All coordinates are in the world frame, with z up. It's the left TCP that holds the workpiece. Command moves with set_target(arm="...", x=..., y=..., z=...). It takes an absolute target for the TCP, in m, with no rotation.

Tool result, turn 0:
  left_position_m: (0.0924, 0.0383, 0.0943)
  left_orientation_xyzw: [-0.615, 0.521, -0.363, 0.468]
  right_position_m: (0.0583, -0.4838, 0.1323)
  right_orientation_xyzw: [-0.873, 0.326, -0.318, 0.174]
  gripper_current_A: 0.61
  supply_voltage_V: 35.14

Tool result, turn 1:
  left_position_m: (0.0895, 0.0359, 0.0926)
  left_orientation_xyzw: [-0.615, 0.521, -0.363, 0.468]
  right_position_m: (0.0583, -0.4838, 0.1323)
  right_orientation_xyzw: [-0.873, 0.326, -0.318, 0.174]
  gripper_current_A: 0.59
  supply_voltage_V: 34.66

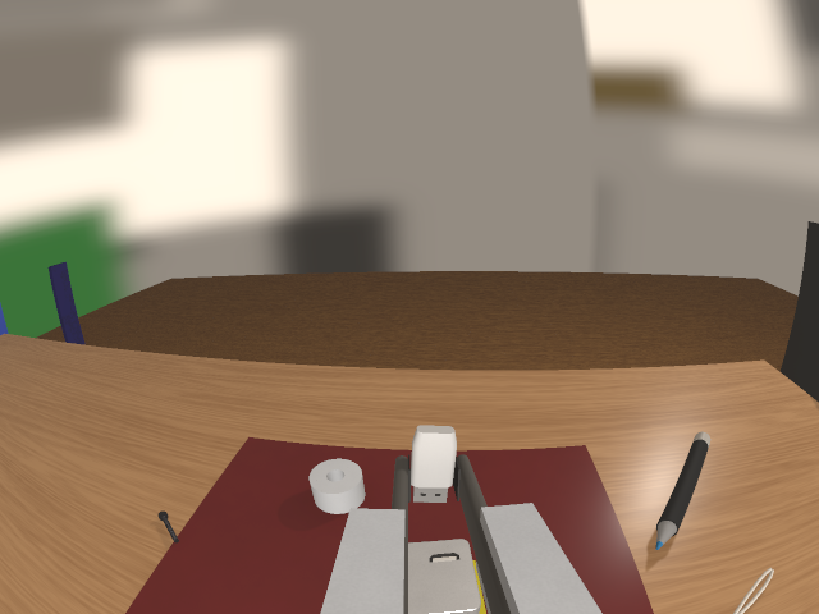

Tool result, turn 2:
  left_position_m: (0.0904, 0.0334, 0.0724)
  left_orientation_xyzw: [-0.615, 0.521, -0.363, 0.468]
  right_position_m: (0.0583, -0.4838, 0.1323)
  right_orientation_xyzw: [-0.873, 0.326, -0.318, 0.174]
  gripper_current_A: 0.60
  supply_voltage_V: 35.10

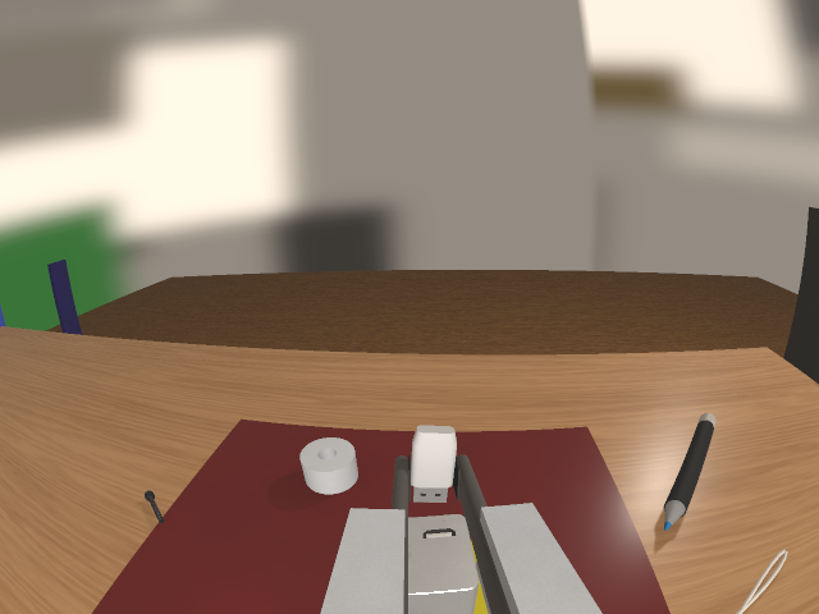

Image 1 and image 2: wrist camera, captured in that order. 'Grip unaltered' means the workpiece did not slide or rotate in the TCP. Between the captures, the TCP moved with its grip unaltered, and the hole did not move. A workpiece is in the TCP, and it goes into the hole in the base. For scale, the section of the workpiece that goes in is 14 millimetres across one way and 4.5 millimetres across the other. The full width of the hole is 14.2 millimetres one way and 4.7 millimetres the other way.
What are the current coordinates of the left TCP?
(0.0904, 0.0334, 0.0724)
